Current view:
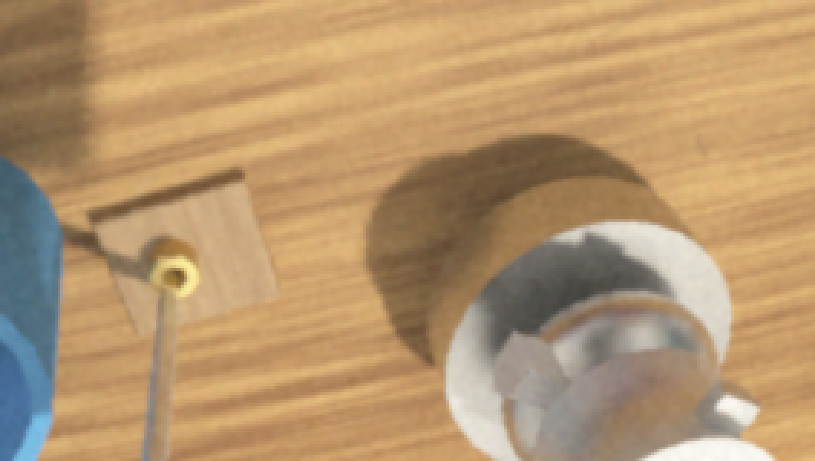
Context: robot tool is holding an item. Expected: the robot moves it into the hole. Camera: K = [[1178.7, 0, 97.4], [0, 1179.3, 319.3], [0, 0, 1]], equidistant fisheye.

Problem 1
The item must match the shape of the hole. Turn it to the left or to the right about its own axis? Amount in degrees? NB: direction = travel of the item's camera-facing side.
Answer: Unclear from this view: probably between 16 degrees left and 21 degrees right. I'd look again from closer, or from another side.
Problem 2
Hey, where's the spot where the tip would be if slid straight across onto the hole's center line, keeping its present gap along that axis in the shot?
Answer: (174, 279)
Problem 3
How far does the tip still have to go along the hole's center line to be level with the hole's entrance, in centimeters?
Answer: 0.0 cm
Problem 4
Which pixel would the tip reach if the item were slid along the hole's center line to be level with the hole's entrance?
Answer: (168, 298)
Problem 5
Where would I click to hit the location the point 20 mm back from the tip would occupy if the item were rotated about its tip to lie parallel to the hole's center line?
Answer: (173, 383)
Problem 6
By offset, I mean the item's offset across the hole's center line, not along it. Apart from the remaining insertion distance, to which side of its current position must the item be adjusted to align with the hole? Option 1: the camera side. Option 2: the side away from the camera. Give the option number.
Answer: 1
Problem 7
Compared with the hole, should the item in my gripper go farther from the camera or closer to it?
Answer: It should go closer to the camera.
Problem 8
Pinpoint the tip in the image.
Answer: (168, 299)
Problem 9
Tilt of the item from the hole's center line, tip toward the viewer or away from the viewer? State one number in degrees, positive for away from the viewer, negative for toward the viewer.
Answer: 4
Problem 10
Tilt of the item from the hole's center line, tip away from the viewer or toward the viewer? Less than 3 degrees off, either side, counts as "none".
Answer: away
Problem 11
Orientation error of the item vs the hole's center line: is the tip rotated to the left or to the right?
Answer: right
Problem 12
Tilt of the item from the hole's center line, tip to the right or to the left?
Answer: right
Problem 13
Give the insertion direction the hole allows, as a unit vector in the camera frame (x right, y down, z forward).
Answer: [0.02, -0.57, 0.82]
